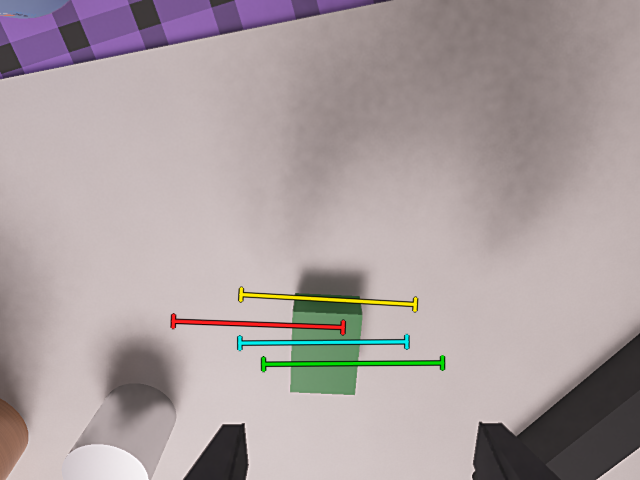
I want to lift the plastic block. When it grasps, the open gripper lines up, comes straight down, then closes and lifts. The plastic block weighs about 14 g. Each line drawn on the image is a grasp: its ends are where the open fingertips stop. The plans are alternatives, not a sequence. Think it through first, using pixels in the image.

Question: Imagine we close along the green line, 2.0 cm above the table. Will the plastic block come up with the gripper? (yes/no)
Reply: Open fingertips: [263, 364] and [442, 362]
Way in: clear.
Between the pads: nothing. They close 0.5 cm short of it.
Answer: no

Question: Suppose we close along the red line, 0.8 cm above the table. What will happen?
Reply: Open fingertips: [173, 321] and [343, 327]
Way in: a finger hits the plastic block at [344, 355].
Answer: A finger hits the plastic block on the way in.
